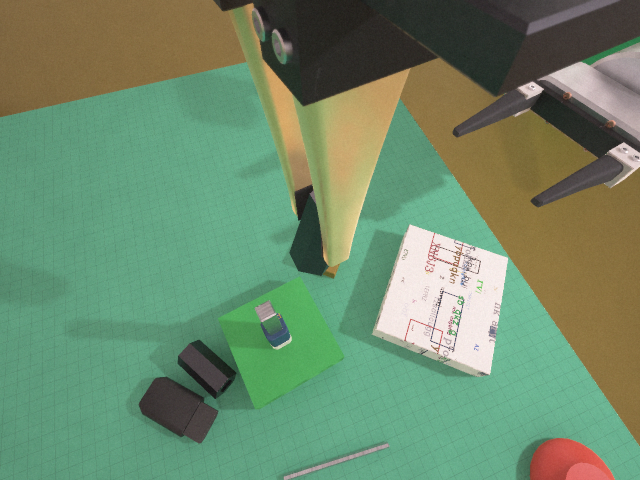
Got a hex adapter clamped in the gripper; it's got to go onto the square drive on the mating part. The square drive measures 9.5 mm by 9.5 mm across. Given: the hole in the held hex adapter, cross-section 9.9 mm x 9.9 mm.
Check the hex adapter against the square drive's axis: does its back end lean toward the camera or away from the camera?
Away
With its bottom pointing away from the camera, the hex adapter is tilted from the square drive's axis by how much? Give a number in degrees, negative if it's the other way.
-8
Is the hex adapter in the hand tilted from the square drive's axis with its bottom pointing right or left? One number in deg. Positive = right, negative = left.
-18
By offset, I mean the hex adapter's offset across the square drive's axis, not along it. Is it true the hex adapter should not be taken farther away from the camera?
Yes
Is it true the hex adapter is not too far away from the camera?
No
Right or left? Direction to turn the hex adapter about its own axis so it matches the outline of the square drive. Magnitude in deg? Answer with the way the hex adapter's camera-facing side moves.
Left, 26°
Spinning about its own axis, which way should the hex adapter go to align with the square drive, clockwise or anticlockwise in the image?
It should go clockwise.
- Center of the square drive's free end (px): [265, 310]
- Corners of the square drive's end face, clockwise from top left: [255, 307], [268, 301], [274, 313], [261, 320]
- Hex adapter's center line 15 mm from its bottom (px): [319, 239]
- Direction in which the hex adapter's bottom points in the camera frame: [-0.27, 0.62, 0.74]
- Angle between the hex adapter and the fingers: 19°
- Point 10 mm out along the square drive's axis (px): [262, 305]
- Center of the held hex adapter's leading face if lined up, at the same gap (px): [256, 295]
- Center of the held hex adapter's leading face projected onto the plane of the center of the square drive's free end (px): [312, 277]
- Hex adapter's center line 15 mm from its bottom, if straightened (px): [310, 244]
